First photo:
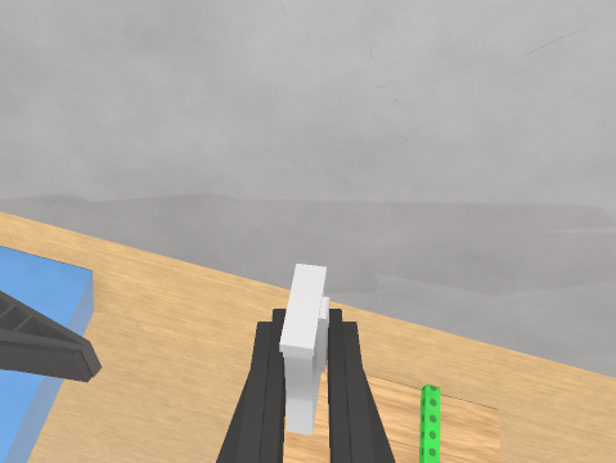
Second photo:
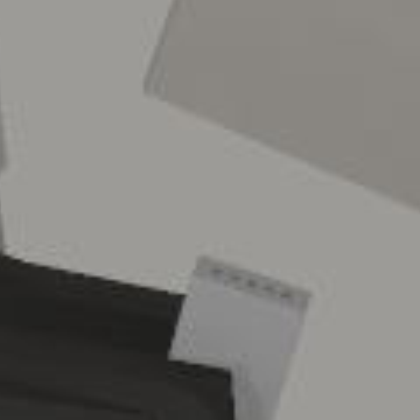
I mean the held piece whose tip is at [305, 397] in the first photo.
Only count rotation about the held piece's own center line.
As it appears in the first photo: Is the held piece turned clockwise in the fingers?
Yes

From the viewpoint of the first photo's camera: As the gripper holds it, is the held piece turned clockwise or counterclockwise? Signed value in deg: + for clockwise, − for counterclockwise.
8

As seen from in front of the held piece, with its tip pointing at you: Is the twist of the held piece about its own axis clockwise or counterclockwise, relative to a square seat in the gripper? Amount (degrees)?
8° counterclockwise

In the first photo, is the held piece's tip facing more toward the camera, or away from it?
Away
